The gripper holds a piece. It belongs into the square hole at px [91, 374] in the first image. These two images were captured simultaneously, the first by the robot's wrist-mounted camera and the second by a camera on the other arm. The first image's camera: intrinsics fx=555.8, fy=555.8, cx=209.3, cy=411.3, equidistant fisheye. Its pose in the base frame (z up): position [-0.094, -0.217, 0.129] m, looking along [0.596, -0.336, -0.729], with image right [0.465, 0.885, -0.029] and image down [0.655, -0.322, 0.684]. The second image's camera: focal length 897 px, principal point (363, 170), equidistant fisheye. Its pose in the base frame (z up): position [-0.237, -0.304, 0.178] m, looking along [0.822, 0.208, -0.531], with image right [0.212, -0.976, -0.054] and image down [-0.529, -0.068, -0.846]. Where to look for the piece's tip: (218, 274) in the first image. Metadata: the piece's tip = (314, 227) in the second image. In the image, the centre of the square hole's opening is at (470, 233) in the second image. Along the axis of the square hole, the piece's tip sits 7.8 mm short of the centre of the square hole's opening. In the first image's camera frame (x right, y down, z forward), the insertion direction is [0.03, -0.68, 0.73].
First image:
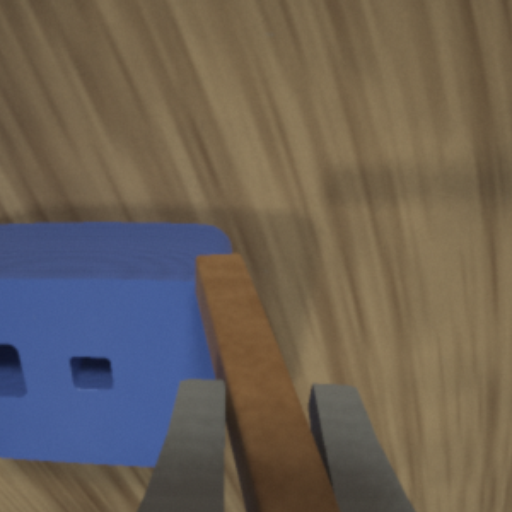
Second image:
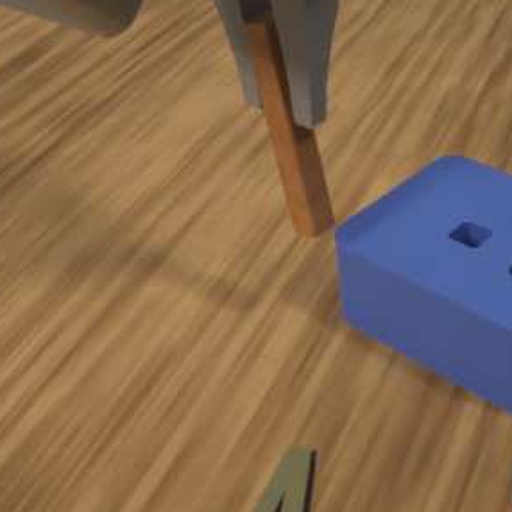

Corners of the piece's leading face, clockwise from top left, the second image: (292, 232), (314, 217), (337, 223), (314, 239)
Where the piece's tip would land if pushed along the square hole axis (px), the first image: (219, 256)
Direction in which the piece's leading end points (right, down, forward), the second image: [0.18, 0.88, 0.43]
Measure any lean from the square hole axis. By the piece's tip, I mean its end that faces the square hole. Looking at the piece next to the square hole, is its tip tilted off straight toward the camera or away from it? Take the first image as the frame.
Its tip is tilted off away from the camera.
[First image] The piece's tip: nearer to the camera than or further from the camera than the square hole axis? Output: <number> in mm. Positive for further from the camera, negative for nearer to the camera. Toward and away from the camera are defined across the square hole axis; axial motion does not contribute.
-37.1
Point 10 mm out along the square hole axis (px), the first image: (83, 402)
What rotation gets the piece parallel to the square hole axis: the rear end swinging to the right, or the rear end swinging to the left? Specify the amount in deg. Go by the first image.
9° left
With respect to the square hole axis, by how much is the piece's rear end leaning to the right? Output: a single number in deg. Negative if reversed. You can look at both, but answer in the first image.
9
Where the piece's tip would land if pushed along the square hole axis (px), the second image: (317, 250)
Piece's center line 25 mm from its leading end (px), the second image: (294, 145)
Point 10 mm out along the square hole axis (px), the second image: (471, 204)
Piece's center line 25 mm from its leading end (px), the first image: (243, 354)
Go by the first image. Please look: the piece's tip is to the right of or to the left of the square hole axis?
Right
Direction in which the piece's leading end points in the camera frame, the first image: [-0.14, -0.68, 0.72]
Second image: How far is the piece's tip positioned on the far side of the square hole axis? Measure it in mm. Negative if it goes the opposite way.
-4.7
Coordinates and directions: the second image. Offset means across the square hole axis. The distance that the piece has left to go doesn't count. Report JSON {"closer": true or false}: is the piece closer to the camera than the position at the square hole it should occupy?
{"closer": true}
